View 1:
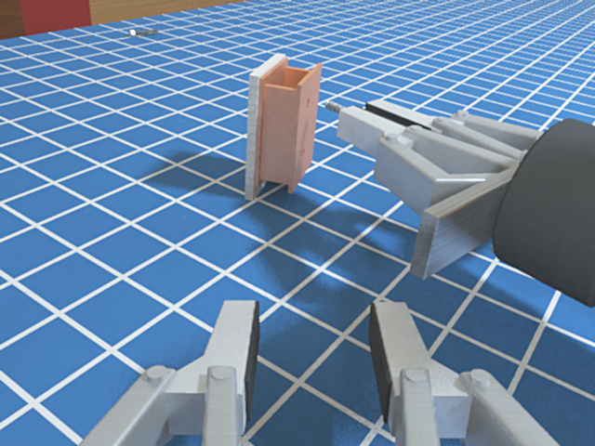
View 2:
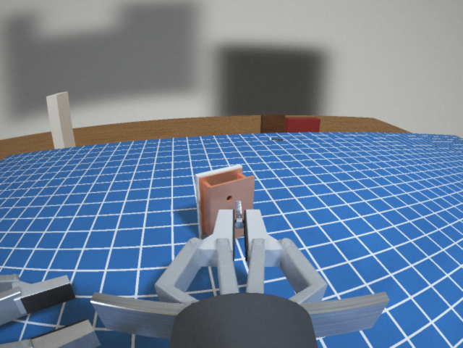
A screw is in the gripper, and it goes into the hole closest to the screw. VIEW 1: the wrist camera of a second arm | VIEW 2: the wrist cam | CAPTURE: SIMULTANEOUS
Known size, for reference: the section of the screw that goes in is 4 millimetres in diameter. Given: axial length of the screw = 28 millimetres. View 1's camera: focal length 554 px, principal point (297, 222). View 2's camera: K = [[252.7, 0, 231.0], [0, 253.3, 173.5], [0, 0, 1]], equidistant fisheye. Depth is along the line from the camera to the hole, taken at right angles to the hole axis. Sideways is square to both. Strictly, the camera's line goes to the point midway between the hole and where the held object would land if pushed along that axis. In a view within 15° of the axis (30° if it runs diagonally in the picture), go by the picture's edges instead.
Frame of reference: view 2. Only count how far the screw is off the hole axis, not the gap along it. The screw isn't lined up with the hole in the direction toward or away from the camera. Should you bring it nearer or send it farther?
Nearer

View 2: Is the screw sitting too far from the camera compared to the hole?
Yes

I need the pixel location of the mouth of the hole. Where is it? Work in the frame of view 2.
(229, 198)

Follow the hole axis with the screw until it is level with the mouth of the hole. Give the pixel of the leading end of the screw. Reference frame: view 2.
(232, 197)

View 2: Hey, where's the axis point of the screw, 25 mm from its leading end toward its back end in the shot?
(239, 222)

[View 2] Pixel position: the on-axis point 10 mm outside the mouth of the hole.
(236, 204)

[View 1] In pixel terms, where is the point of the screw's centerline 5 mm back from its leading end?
(335, 107)

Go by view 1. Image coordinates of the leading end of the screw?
(327, 104)

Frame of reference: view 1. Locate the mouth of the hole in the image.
(307, 103)

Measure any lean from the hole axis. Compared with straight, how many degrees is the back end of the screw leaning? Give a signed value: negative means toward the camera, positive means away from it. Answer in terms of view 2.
-22.8°

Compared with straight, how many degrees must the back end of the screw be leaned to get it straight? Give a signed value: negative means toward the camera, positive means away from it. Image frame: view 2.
+22.8°

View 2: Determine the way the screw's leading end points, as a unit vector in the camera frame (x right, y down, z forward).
[0.01, -0.40, 0.91]

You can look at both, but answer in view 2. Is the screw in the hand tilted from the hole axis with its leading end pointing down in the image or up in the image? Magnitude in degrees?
up, 22.5 deg

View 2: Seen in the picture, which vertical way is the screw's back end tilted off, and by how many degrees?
Down, 22.5°

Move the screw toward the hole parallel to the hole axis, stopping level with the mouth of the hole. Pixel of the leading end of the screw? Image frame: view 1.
(309, 101)

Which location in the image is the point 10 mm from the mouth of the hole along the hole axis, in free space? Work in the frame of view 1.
(328, 107)

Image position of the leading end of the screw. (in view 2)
(238, 202)

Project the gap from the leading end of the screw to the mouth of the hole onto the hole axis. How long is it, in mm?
9.1 mm

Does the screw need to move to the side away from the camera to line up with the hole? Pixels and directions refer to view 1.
No

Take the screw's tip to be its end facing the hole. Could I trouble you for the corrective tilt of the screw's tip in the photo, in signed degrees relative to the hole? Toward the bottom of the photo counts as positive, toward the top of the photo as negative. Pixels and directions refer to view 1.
+9.8°

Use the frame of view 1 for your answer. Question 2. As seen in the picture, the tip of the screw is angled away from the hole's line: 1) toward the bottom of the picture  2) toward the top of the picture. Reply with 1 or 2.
2
